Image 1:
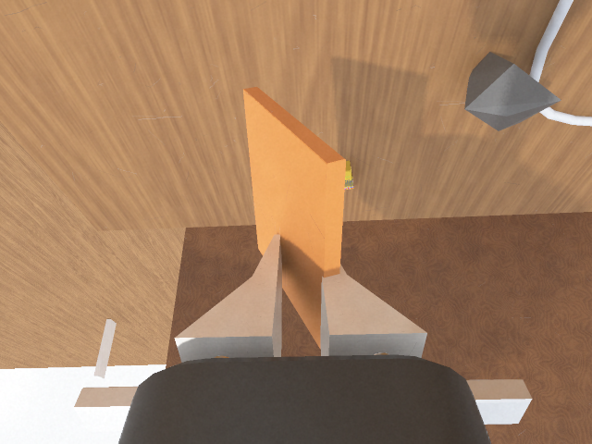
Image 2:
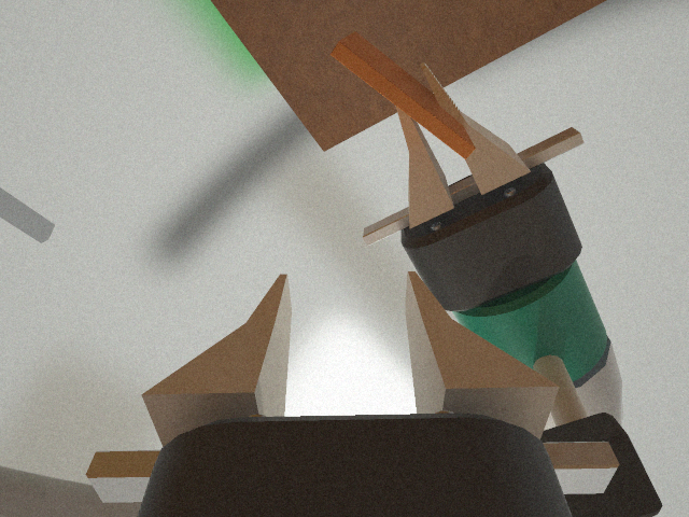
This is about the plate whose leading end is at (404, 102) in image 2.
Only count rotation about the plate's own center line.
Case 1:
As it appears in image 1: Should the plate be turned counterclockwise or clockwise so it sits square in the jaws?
Clockwise
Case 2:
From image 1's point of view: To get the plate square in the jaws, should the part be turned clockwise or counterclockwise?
Clockwise
